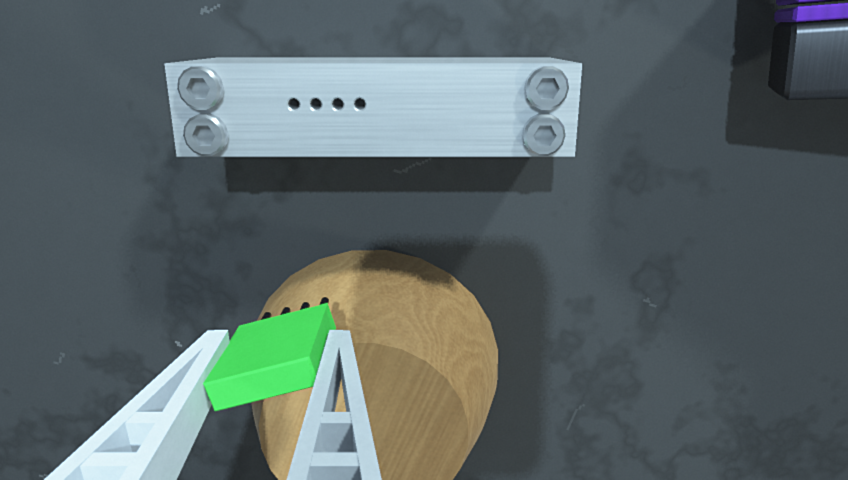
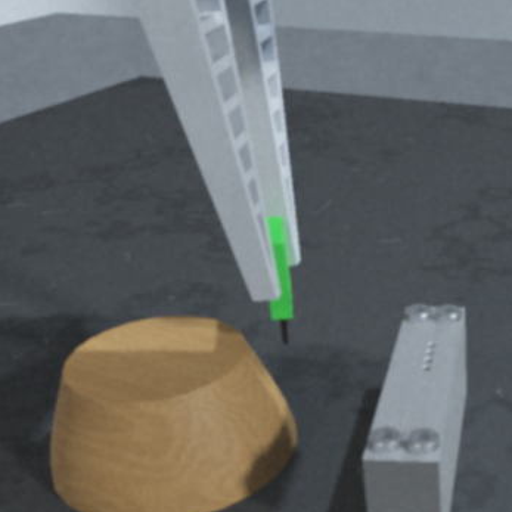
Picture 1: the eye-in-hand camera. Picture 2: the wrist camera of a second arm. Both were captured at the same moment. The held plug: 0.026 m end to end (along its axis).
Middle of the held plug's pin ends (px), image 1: [296, 307]
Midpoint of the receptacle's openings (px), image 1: [326, 104]
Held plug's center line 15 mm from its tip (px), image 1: [277, 348]
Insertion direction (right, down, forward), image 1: [0.00, -0.32, 0.95]
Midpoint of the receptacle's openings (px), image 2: [429, 356]
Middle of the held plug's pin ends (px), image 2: [285, 332]
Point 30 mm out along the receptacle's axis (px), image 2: [423, 231]
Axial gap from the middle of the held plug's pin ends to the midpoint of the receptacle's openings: 1.8 mm
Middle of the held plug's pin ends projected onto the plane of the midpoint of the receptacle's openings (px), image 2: [286, 338]
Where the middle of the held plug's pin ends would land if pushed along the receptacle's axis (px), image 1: [298, 303]

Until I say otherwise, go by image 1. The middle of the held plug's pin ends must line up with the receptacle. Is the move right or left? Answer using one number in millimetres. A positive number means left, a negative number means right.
-6.8

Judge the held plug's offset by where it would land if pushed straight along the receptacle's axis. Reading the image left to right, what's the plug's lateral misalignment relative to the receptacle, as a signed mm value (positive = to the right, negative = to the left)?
-6.8 mm

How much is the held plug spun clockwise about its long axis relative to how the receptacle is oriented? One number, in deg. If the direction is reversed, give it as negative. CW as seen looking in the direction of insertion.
-15

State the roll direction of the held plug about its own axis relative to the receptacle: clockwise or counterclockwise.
Counterclockwise

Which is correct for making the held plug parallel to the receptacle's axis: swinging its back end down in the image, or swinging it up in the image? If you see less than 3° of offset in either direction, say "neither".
neither

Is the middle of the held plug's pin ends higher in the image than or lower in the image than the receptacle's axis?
Lower

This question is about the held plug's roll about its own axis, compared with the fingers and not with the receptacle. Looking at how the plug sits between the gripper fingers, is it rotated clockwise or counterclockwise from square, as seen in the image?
Counterclockwise

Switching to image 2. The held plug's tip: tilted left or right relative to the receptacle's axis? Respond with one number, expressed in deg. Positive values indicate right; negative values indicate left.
-1

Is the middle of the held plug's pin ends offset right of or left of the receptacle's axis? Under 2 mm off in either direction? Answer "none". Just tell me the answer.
Left

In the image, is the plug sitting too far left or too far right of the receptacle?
Left
